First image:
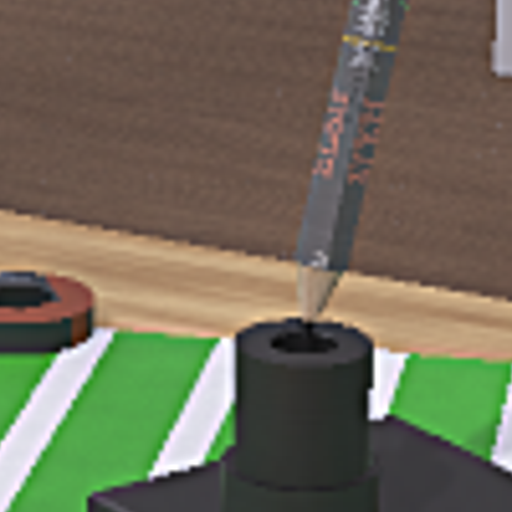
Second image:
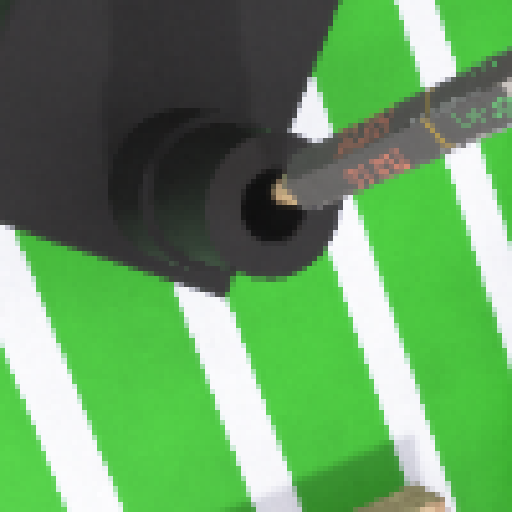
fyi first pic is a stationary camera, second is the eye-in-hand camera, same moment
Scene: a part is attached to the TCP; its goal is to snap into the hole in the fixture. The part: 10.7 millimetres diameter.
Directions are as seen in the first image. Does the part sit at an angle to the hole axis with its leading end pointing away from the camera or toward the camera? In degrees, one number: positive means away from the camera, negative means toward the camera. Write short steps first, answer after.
If it were straight, the part would be seen about 70° from end-on
It's seen about 85° from end-on
Its rear end leans 85 - 70 = 15° away from the camera, so its leading end points toward the camera
Final answer: -15
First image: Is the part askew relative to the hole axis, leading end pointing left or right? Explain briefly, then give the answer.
Leading end at (304, 337)
50 mm back along its center line: (362, 75)
If it were straight, that would be at (310, 79)
The difference has a component of 52.7 px right
At about 5.45 px/mm, that's 52.7 / 5.45 = 9.7 mm
Its rear end leans asin(9.7 / 50) = 11° that way, so its leading end points left
Final answer: Left
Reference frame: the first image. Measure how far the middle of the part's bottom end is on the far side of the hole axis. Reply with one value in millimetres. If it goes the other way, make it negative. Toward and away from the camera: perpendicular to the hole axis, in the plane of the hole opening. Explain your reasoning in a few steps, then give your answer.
The first image: leading end at (304, 337), hole at (303, 341)
The second image: leading end at (272, 197), hole at (276, 205)
Let g be the gap along the axis, d the offset away from the first image's camera, and s the offset to the right in the first image
s ≈ 0.1 mm
In the first image it looks 0.9 mm out along the axis: 0.94 g + 0.34 d = 0.9
In the second image it looks -0.9 mm out along the axis: 0.45 g - 0.62 d + 0.64 s = -0.9
Solving: g = 0.3 mm, d = 1.8 mm
Final answer: 1.8
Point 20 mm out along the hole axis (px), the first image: (306, 239)
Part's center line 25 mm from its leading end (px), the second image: (346, 164)
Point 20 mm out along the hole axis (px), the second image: (330, 218)
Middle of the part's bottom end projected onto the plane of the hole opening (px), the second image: (272, 197)
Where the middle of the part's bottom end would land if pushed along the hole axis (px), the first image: (304, 338)
